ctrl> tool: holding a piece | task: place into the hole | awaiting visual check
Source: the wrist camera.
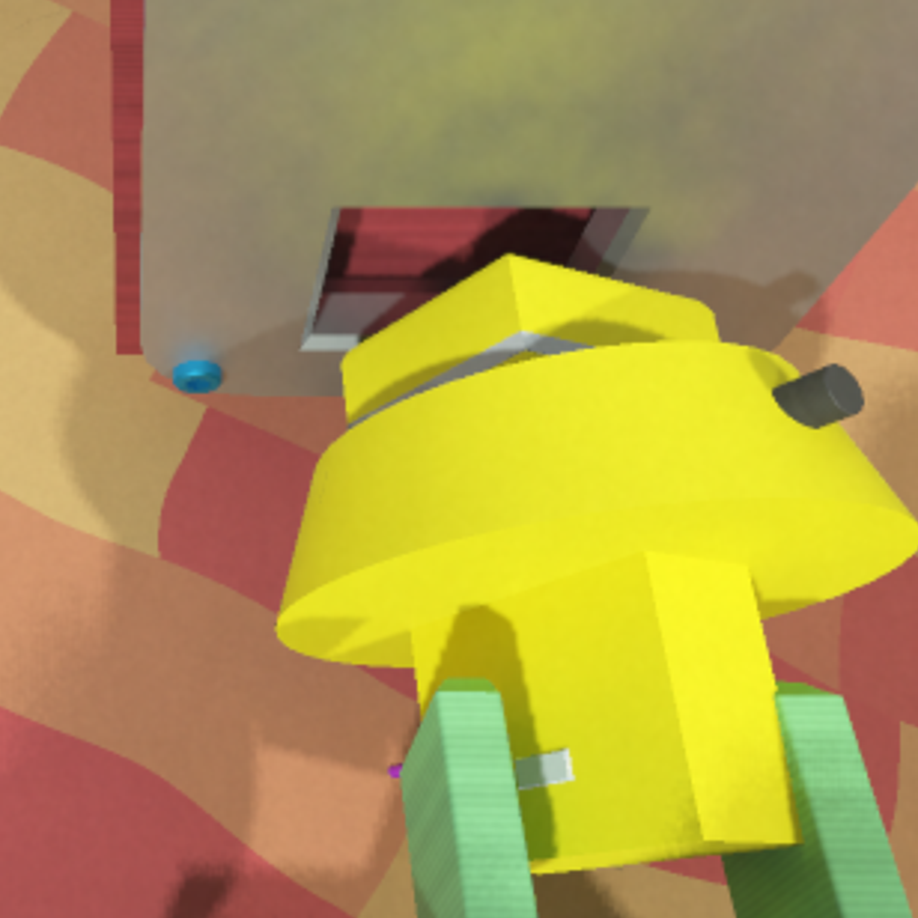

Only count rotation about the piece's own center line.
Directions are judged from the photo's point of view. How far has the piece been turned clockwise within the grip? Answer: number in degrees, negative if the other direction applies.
28.5

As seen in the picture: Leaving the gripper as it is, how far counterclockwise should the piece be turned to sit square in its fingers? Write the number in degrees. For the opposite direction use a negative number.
28.5

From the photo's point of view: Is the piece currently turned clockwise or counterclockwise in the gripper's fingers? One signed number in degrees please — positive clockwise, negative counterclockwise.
28.5

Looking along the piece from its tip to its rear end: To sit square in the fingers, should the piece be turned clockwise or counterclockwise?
Clockwise
